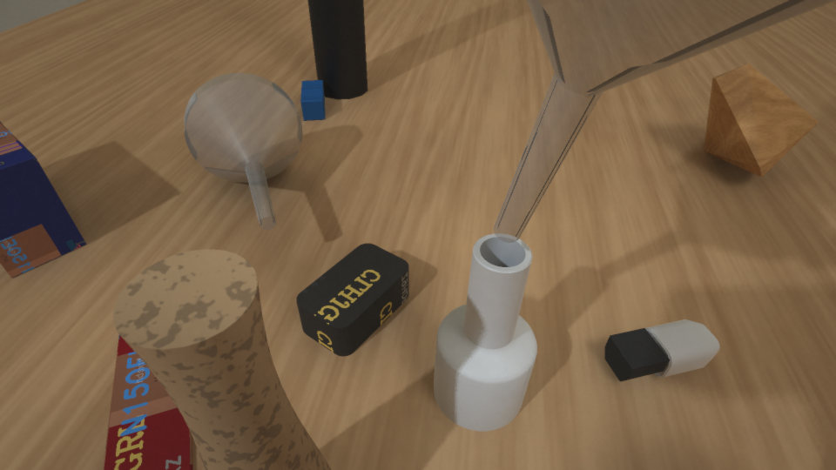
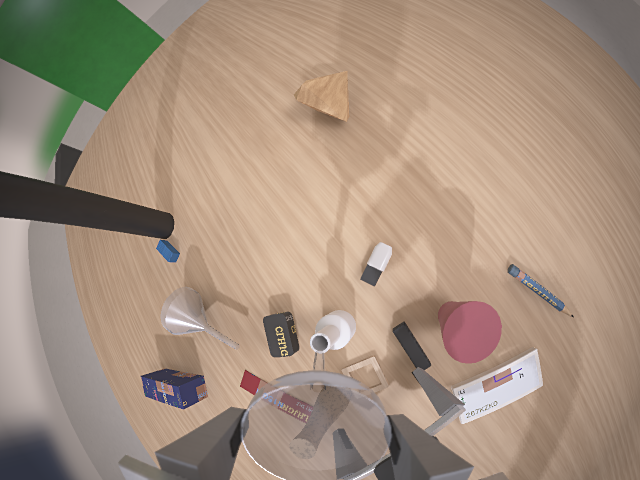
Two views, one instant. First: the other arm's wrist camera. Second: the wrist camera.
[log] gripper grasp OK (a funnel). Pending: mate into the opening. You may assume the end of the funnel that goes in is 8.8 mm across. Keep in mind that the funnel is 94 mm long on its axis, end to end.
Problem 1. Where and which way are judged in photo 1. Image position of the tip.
[507, 231]

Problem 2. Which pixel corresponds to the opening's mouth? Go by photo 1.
[502, 251]

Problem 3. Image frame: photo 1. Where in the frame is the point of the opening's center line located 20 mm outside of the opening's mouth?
[513, 192]

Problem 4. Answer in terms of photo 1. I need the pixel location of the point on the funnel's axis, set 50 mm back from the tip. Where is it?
[587, 63]

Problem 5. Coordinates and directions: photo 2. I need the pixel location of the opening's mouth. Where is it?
[319, 343]

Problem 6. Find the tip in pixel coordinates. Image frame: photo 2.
[319, 354]

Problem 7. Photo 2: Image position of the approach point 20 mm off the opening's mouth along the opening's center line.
[311, 350]

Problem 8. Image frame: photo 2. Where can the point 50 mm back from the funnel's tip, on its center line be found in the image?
[318, 390]

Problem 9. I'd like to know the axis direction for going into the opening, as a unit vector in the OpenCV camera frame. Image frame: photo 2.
[0.31, 0.12, 0.94]

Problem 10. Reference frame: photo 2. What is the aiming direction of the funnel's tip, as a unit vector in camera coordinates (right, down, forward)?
[0.03, 0.00, 1.00]

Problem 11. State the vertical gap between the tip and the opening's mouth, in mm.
12.5 mm

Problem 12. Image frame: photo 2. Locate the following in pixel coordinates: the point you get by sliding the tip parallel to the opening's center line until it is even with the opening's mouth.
[324, 349]

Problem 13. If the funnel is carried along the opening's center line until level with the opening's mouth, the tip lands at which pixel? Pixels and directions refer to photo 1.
[500, 266]

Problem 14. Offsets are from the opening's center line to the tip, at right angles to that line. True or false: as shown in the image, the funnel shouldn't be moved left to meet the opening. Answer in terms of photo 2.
False

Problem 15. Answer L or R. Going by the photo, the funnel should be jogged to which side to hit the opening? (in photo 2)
L

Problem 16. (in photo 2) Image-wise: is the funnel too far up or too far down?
Too far down

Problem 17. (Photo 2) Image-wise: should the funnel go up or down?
Up

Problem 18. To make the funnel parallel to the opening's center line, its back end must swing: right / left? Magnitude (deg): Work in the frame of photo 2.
left, 16 deg

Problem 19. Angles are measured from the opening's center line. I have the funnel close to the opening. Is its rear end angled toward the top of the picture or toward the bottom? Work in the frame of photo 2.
Bottom

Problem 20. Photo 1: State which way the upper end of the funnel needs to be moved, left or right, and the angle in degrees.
Left, 9 degrees

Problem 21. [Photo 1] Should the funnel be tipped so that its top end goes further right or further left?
left
